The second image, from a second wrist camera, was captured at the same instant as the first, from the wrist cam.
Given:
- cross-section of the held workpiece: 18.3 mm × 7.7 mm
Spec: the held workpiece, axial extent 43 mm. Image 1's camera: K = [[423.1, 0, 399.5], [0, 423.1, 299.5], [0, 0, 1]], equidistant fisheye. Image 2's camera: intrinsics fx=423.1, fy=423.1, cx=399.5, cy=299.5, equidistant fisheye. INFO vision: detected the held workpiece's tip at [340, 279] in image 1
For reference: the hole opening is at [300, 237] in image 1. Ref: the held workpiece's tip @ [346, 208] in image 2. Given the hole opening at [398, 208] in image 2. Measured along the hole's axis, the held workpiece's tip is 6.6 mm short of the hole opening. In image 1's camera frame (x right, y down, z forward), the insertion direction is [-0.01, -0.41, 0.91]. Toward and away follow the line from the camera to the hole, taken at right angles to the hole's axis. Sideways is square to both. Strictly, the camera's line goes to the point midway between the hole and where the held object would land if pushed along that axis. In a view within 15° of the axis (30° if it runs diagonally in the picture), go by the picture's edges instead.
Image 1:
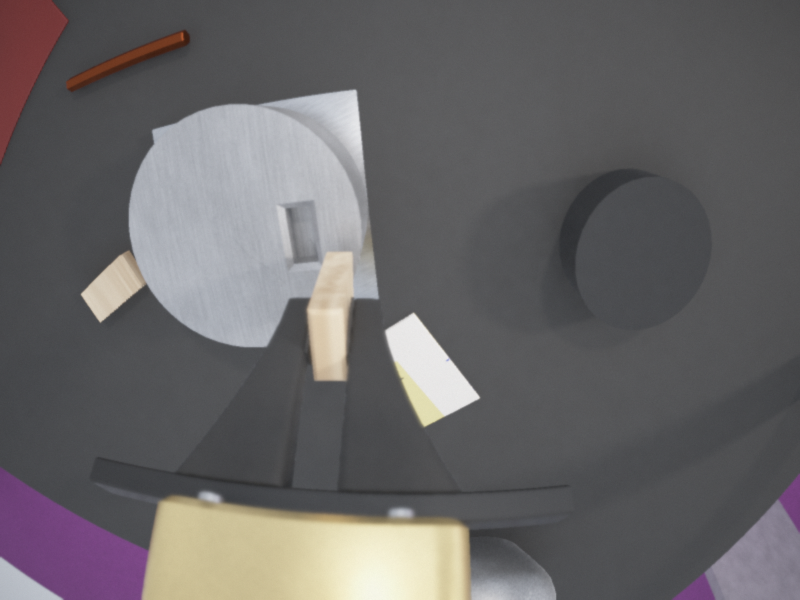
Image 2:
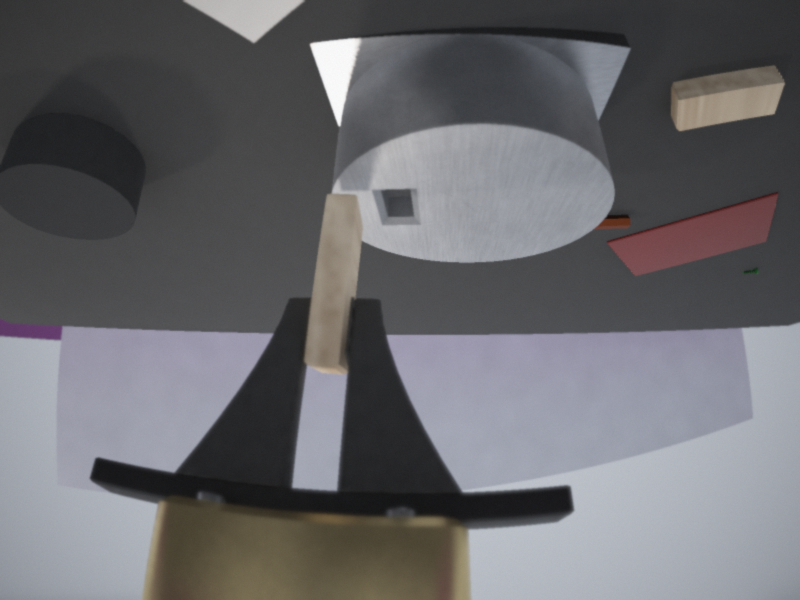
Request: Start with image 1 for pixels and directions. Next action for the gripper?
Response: Tilt the held workpiece's tail end 2° left, pivoting on its tip. Turn it 6° counterclockwise, as seen from its tail end. Shift the held workpiece 17.6 mm left and 3.9 mm toward the camera. Then slide it straight in.
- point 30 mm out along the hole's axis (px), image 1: [276, 269]
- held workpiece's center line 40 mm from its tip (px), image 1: [328, 342]
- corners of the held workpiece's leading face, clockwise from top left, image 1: [330, 254], [349, 253], [351, 303], [332, 303]
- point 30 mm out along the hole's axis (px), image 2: [395, 306]
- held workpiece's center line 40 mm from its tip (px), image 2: [328, 359]
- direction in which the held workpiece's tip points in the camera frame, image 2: [0.07, -0.96, 0.26]
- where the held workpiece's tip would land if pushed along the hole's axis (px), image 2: [348, 187]
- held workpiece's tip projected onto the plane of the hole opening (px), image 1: [343, 271]
